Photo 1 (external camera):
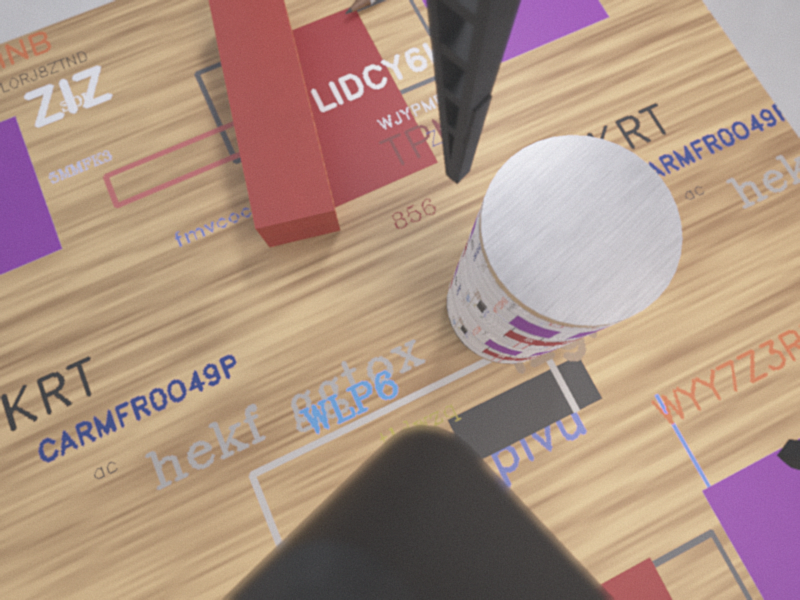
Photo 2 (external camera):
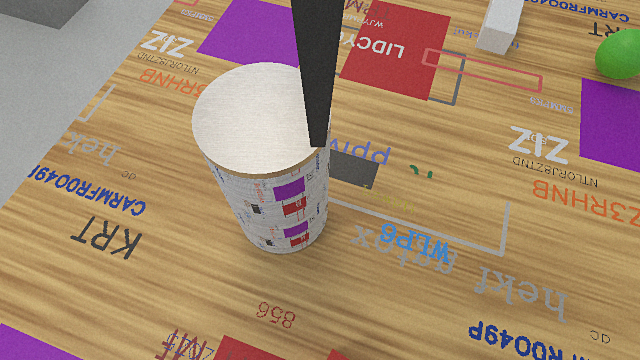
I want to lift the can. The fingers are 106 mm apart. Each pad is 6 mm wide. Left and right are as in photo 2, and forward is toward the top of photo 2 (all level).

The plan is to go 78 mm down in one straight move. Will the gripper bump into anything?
No.
